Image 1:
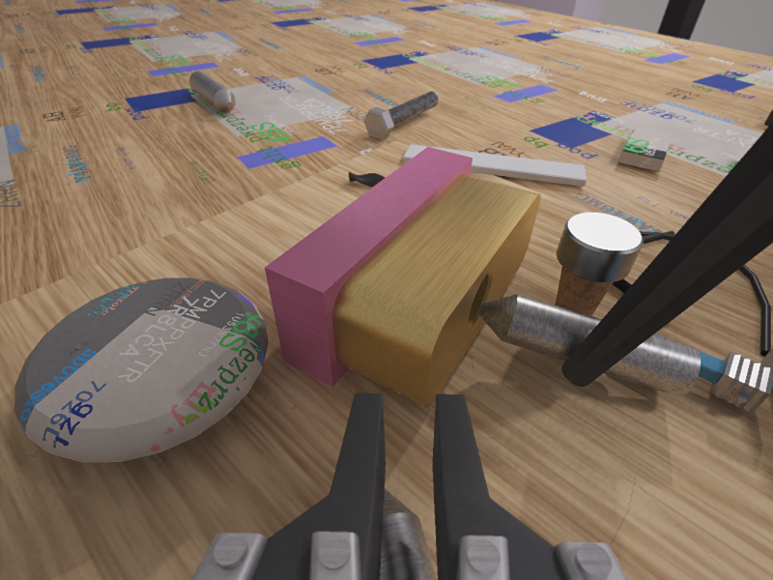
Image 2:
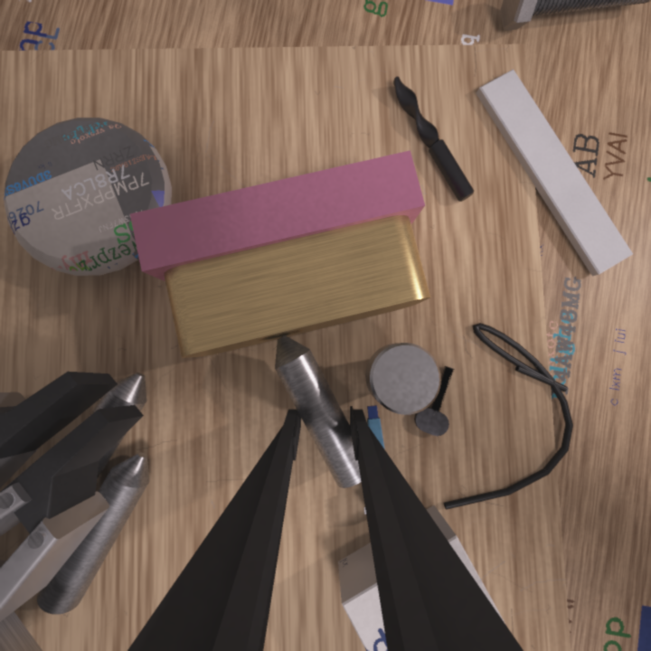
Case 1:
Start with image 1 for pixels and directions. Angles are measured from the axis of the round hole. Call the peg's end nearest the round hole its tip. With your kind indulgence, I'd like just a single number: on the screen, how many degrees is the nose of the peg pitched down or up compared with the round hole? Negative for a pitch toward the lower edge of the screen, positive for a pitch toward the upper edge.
-4°
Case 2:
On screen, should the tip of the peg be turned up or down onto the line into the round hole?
up
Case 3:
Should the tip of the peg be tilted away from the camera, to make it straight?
Yes
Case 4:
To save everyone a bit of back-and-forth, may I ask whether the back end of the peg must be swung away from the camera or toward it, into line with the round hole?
Toward
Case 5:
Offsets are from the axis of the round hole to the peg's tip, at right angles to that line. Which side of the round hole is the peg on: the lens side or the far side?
the far side
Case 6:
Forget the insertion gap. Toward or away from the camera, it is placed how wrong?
Too far away from the camera
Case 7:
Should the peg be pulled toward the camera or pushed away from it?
pulled
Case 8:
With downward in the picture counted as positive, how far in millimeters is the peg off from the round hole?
+3.1 mm
